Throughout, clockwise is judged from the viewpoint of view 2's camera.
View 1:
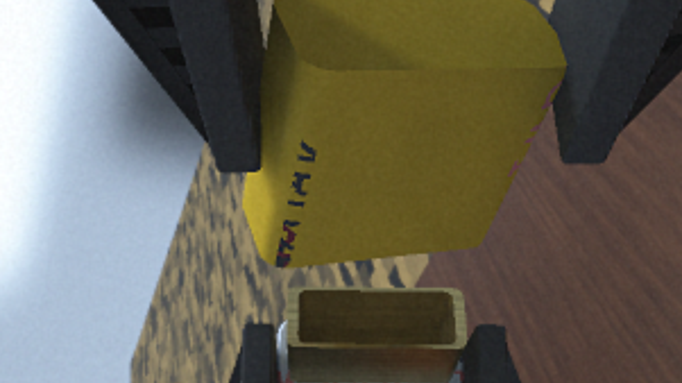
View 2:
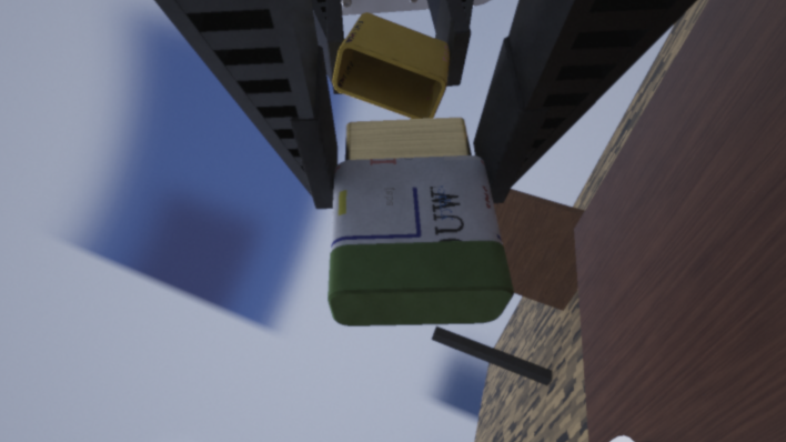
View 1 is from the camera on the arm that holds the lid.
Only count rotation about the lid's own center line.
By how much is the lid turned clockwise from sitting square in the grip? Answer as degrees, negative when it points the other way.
18
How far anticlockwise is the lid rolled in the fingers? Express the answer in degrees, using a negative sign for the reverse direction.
-18
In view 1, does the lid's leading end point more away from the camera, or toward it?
away
